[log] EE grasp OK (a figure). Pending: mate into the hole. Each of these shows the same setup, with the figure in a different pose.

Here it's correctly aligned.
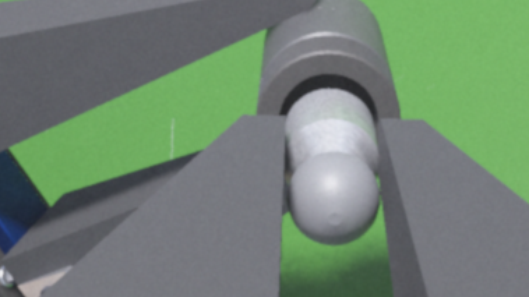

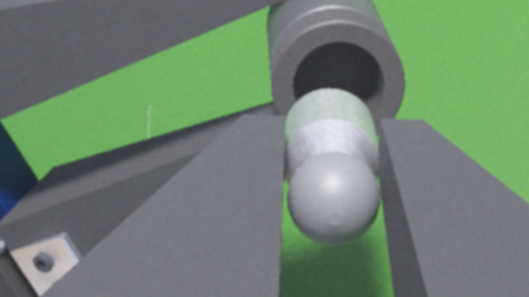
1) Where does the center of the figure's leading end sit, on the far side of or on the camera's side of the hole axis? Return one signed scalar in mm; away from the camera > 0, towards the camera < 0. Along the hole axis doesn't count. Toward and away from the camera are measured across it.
0
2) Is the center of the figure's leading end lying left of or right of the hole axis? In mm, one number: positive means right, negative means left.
-3
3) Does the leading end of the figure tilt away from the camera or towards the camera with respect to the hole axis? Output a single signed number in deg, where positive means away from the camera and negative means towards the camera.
0
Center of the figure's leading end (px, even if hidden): (329, 130)
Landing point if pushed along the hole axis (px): (321, 92)
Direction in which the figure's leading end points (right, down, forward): [-0.02, -0.25, 0.97]
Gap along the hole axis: 18 mm

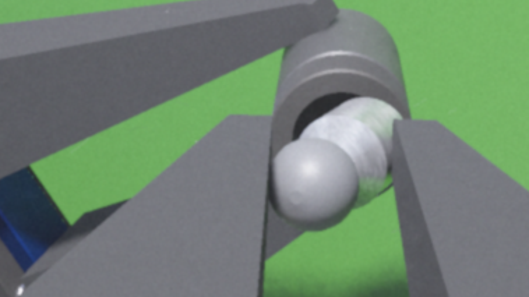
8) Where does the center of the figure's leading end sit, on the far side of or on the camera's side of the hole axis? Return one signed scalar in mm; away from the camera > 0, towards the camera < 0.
-1
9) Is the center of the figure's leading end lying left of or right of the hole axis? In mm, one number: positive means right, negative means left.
4
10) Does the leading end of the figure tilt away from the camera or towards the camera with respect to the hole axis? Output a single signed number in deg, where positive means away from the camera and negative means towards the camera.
7
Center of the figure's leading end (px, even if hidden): (368, 141)
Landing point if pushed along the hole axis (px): (367, 131)
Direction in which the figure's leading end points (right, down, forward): [0.34, -0.11, 0.93]
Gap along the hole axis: 4 mm

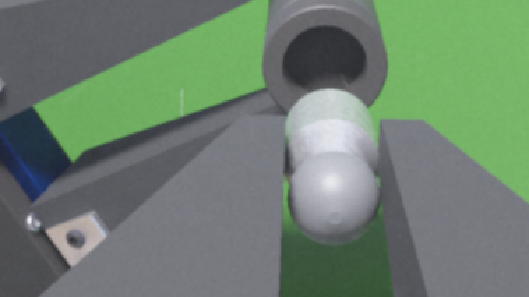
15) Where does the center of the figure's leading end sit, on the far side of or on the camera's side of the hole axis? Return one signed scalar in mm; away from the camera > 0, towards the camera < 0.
0
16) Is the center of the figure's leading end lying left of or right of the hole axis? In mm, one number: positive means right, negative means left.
0
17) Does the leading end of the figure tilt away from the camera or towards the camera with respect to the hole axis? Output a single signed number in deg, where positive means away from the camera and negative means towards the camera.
0
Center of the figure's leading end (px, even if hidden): (329, 130)
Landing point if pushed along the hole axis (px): (324, 67)
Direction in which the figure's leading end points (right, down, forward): [-0.02, -0.24, 0.97]
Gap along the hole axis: 31 mm

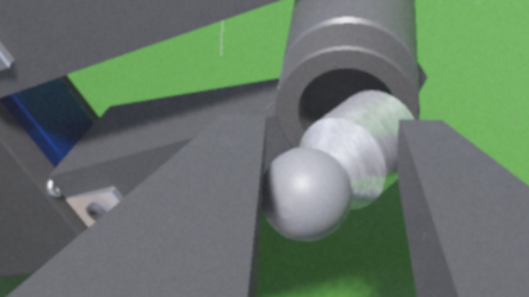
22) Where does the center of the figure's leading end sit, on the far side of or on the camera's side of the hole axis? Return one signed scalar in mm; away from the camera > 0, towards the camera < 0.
0
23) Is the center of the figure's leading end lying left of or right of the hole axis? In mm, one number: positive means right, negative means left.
5
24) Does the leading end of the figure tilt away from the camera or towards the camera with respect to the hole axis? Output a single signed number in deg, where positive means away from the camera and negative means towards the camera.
10
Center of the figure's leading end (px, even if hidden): (378, 132)
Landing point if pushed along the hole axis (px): (379, 114)
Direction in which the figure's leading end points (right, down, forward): [0.45, -0.22, 0.87]
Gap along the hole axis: 6 mm

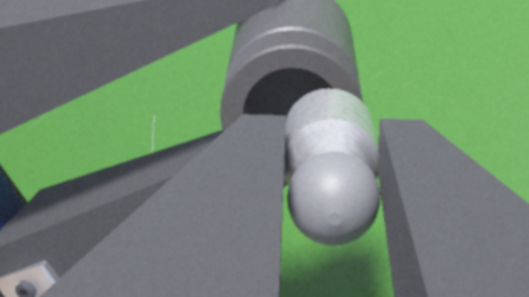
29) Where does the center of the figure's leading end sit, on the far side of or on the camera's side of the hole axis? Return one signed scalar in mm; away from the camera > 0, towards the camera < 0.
1
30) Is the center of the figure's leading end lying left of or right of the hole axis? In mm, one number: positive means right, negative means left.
6
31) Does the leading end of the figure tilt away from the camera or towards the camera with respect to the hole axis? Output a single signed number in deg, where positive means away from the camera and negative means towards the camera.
0
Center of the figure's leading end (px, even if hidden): (329, 130)
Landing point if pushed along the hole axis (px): (328, 116)
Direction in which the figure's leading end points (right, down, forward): [-0.02, -0.25, 0.97]
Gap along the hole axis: 6 mm

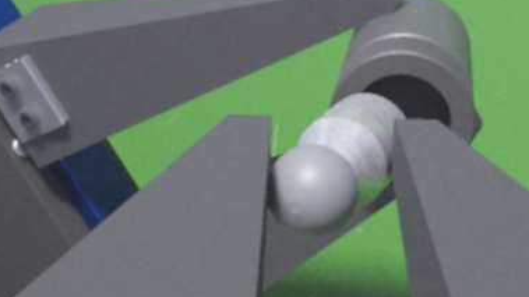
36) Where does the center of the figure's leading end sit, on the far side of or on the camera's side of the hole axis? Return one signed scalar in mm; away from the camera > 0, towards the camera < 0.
2
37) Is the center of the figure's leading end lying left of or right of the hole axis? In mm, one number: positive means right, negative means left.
-5
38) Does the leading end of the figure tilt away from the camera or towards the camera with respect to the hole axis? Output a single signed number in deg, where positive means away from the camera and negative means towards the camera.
0
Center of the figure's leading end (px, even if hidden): (369, 136)
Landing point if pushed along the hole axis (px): (370, 128)
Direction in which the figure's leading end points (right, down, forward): [0.35, -0.18, 0.92]
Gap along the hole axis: 3 mm

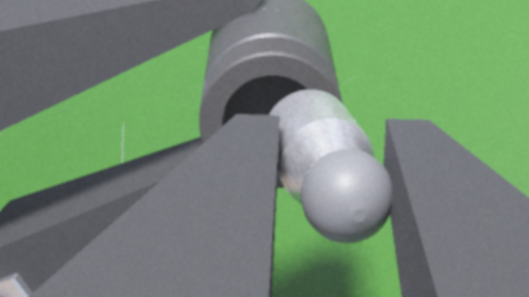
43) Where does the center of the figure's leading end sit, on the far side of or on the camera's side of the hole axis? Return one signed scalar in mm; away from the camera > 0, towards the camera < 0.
1
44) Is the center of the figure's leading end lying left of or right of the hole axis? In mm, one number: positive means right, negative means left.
5
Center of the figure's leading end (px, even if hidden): (307, 131)
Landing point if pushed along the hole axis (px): (306, 122)
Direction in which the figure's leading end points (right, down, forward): [-0.23, -0.23, 0.94]
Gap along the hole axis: 4 mm
